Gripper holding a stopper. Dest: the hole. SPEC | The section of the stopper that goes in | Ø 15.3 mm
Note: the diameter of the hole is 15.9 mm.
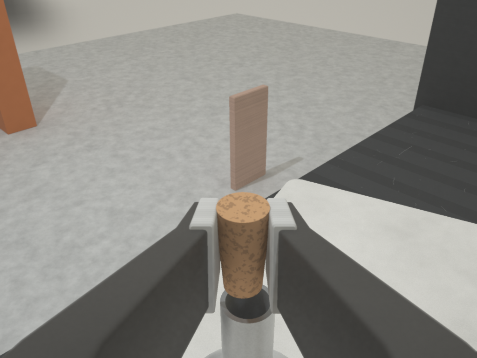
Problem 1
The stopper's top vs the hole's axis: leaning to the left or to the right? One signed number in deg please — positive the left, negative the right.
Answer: 0
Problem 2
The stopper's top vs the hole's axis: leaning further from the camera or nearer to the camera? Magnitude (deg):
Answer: 0°
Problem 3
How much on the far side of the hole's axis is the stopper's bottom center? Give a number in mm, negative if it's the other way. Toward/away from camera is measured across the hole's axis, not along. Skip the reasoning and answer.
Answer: 0.0
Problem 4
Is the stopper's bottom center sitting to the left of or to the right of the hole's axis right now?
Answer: Left
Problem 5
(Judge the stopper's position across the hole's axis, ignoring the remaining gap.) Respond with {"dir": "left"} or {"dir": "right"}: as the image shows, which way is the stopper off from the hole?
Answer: {"dir": "left"}
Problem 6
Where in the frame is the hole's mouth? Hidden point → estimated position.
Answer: (247, 301)
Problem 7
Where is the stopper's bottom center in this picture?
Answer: (242, 283)
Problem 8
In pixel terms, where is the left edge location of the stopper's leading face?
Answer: (223, 283)
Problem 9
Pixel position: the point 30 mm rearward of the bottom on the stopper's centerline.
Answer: (242, 211)
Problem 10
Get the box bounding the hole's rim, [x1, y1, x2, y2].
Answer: [225, 284, 270, 319]
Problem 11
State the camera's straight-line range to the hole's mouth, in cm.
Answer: 15.4 cm
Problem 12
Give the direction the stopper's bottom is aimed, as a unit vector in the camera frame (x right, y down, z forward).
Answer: [0.00, 0.86, 0.51]
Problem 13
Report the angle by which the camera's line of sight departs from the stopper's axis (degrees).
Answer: 45°
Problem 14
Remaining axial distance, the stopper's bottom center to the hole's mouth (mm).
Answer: 8.2 mm
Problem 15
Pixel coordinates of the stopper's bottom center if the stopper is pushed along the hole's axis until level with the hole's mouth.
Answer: (242, 301)
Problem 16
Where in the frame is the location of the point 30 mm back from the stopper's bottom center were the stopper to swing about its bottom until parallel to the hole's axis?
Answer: (242, 211)
